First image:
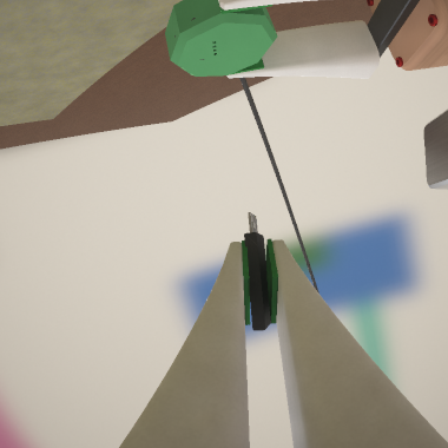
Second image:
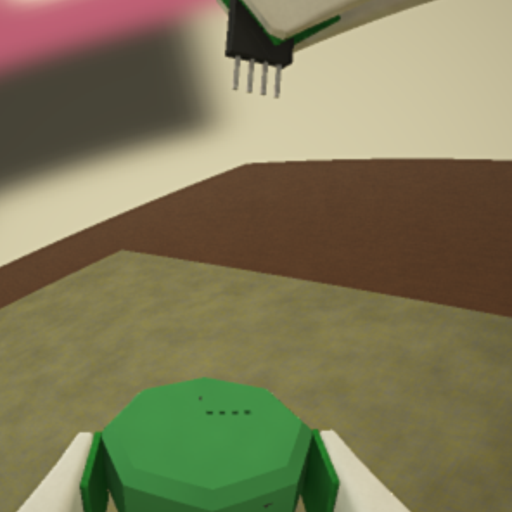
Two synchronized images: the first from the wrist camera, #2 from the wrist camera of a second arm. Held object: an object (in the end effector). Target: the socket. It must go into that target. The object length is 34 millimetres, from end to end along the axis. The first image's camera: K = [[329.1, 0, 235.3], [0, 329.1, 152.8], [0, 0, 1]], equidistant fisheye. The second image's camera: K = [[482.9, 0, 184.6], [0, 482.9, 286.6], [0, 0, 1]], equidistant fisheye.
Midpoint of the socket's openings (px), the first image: (214,48)
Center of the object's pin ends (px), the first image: (252,214)
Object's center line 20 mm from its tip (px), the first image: (258,281)
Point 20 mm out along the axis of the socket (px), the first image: (228,96)
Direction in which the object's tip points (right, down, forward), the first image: [-0.09, -0.93, 0.35]
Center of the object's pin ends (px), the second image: (256,93)
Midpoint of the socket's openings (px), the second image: (228,412)
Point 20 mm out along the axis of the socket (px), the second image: (233,320)
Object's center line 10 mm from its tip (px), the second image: (260,39)
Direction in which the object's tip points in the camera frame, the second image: [-0.09, 0.98, 0.17]
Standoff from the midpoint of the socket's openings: 60.2 mm
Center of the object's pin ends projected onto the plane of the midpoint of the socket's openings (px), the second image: (243,405)
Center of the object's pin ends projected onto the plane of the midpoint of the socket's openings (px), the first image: (207,45)
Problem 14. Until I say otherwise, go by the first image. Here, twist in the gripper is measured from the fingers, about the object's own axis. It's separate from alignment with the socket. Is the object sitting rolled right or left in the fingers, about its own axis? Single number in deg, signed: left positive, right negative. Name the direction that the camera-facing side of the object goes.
14
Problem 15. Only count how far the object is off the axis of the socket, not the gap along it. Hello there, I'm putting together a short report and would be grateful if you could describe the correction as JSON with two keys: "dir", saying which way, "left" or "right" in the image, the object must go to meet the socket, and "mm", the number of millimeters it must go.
{"dir": "right", "mm": 2.3}
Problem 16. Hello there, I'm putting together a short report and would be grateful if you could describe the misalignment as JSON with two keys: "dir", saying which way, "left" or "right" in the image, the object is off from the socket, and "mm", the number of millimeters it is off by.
{"dir": "left", "mm": 2.3}
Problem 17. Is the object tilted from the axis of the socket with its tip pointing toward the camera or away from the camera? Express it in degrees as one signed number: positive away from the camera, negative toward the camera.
6
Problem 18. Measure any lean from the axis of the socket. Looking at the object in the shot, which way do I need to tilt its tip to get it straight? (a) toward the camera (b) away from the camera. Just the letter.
a
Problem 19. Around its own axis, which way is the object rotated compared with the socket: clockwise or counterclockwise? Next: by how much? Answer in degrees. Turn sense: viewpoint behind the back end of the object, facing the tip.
14 degrees counterclockwise
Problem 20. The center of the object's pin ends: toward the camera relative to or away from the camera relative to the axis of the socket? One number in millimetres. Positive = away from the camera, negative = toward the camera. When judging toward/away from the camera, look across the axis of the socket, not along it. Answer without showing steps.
-3.4
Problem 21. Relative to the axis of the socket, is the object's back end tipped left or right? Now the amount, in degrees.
9 degrees left
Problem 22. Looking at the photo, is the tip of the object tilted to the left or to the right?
To the right.
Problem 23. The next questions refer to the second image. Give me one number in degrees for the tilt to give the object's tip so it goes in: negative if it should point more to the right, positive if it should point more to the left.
-4°
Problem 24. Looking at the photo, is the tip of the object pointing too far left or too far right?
It's pointing too far left.
